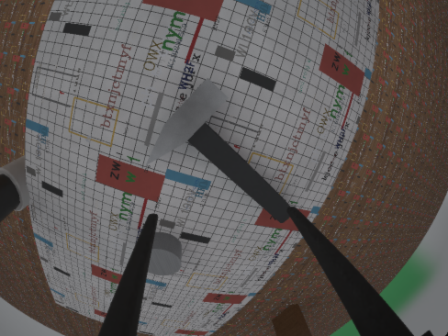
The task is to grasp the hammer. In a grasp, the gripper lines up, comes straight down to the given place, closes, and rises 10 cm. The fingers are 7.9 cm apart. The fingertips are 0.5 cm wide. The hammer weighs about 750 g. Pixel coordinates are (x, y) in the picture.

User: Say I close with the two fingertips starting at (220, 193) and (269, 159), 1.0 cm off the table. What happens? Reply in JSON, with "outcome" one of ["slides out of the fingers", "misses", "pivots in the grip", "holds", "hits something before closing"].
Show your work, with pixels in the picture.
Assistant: Way in: clear.
The fingers overlap it by 1.3 cm from their tips.
Width at the pads: 2.7 cm
Once gripped, the pads press on it about 10° from head-on.
Weight: about 750 g
Center of mass: (194, 124), 9.6 cm horizontally from the middle of where it's gripped
That's more twist than the pads can resist.
Answer: {"outcome": "pivots in the grip"}
